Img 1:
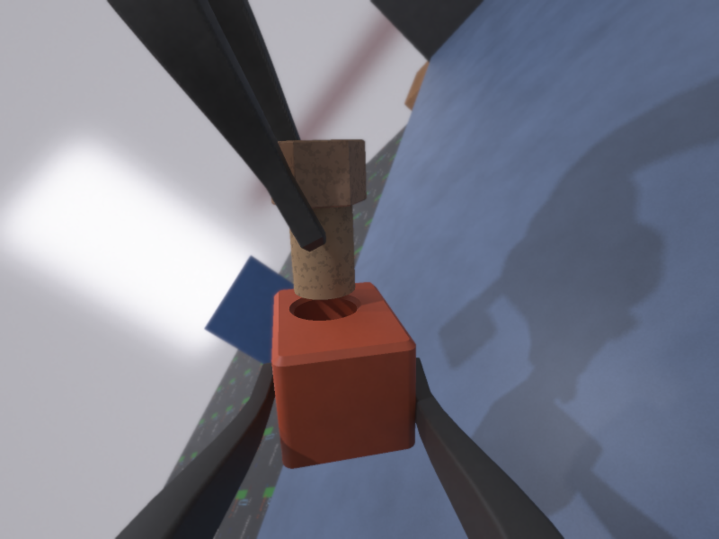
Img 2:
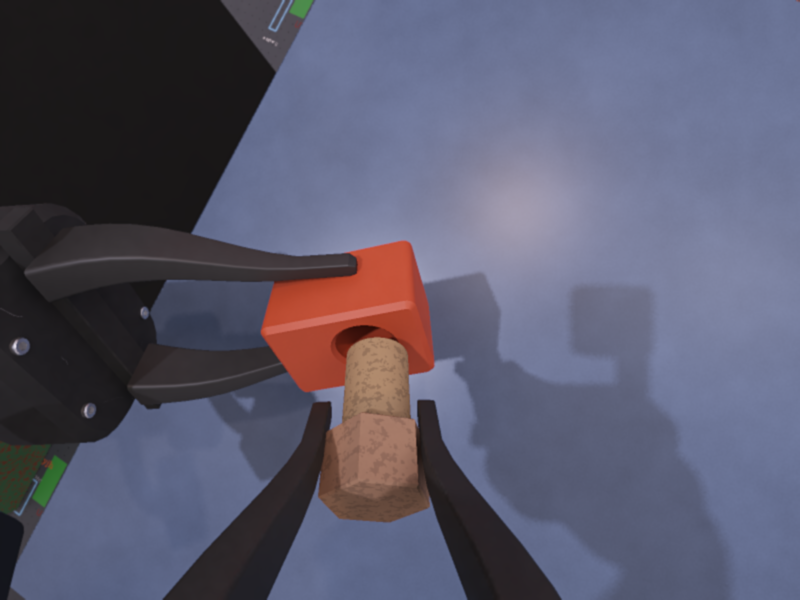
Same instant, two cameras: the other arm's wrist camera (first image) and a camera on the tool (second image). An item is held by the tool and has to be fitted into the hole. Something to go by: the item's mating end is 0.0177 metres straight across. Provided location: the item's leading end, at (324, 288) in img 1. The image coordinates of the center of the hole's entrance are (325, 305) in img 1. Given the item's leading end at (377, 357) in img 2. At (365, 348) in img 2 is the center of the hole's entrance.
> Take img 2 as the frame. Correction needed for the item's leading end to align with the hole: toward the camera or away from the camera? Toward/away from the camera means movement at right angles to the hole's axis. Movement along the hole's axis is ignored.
away
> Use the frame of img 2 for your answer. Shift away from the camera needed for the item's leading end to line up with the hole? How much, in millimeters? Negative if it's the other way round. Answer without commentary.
0.6
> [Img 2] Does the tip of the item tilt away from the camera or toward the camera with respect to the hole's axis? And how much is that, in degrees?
0°
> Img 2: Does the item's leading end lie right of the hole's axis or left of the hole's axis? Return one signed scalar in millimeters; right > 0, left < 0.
3.7
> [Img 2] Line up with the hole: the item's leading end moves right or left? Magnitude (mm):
3.7 mm left
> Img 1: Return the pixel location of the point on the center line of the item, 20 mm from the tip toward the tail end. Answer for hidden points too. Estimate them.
(321, 220)
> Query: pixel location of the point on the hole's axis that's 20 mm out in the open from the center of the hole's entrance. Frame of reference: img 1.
(321, 237)
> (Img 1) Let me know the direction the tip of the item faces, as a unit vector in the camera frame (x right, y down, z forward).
[0.03, 0.96, 0.29]
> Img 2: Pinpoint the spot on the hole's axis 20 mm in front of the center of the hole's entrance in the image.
(362, 407)
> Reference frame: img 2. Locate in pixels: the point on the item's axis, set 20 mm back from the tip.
(376, 419)
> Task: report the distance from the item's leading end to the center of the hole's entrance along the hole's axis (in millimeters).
3.9
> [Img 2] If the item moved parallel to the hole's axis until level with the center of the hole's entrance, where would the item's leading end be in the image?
(377, 346)
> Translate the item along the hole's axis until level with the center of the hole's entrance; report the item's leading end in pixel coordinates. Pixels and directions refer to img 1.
(325, 300)
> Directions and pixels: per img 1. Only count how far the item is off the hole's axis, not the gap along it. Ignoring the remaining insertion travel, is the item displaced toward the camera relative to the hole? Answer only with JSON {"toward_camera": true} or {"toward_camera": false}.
{"toward_camera": false}
